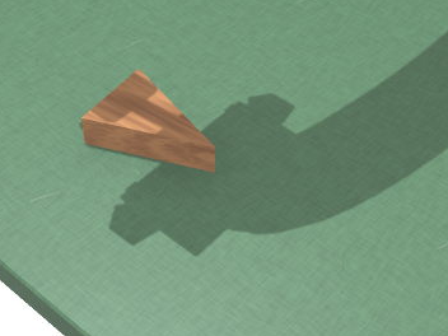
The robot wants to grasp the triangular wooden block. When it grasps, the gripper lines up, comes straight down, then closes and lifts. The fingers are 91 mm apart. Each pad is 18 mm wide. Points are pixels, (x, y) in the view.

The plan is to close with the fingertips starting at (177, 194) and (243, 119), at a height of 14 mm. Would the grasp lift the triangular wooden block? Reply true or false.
true
